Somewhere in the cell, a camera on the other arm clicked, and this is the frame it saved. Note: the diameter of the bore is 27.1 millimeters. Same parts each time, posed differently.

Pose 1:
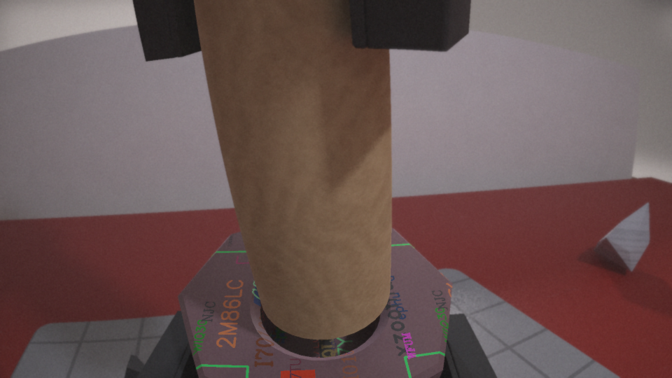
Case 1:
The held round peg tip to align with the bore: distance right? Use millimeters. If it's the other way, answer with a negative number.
-1.2
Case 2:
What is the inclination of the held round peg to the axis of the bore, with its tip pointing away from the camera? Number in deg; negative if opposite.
-1
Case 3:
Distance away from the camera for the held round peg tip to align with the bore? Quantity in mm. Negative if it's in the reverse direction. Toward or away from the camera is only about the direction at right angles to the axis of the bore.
+1.7
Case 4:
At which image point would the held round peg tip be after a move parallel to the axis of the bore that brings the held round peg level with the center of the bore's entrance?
[325, 307]
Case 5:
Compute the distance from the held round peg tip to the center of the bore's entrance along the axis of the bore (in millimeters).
4.3

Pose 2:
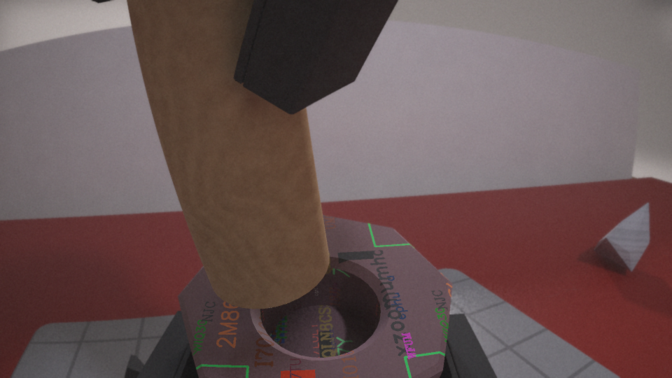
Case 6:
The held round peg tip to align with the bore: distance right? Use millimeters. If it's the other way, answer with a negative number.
+10.4
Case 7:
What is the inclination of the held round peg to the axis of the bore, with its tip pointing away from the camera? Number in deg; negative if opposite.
-3
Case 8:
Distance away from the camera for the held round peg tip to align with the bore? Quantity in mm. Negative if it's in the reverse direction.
-5.6
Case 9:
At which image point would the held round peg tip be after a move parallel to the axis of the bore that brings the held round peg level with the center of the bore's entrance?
[272, 287]
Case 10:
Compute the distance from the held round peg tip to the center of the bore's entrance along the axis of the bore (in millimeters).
5.2
